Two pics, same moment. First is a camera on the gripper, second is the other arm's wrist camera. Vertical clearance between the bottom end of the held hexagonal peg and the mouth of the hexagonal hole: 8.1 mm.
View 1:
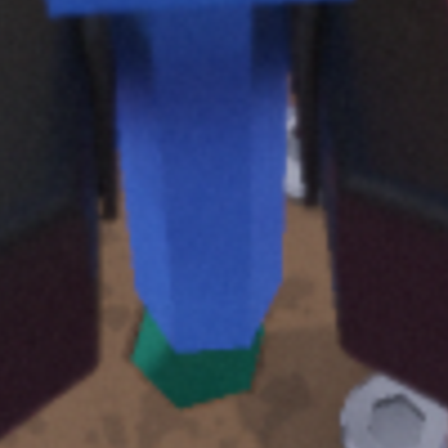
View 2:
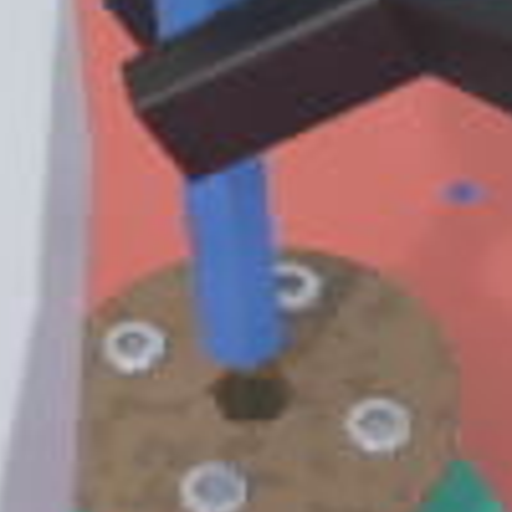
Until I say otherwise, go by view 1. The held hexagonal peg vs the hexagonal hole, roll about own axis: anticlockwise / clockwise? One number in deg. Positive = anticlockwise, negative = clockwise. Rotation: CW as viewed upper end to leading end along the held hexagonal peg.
-12

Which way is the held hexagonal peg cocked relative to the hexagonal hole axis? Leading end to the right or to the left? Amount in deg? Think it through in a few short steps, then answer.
Leading end at (208, 286)
30 mm back along its center line: (201, 96)
If it were straight, that would be at (197, 99)
The difference has a component of 4.5 px to the right
At about 19.56 px/mm, that's 4.5 / 19.56 = 0.2 mm
Its upper end leans asin(0.2 / 30) = 0° that way
Answer: 0 degrees

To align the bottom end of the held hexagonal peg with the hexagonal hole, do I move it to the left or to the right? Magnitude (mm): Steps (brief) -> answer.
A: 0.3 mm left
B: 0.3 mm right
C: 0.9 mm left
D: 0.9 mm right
Leading end at (208, 286), hexagonal hole at (197, 337)
Gap along the axis ≈ 8.1 mm
Pushed straight in, it lands at (210, 326)
Its miss has a component of 13.8 px to the right
Scale that way ≈ 15.64 px/mm
Offset = 13.8 / 15.64 = 0.9 mm
Answer: C
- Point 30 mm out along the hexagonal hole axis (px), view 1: (185, 169)
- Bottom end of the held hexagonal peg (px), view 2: (240, 336)
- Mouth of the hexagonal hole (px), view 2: (253, 390)
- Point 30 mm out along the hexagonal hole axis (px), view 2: (233, 193)
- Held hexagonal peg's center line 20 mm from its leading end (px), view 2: (224, 201)
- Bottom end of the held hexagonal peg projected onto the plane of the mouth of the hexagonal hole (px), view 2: (246, 385)

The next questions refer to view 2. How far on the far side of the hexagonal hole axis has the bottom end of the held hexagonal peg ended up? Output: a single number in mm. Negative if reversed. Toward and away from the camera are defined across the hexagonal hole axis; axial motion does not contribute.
0.8

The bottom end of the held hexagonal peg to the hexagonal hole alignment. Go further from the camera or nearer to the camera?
Nearer
